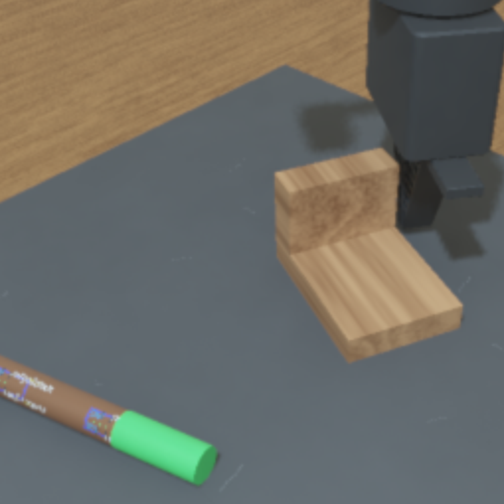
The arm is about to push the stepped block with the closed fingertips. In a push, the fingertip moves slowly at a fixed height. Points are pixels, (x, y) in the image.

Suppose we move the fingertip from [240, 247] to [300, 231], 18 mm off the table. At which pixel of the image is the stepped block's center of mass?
[354, 250]

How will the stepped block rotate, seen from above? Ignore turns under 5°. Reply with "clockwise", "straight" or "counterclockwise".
clockwise
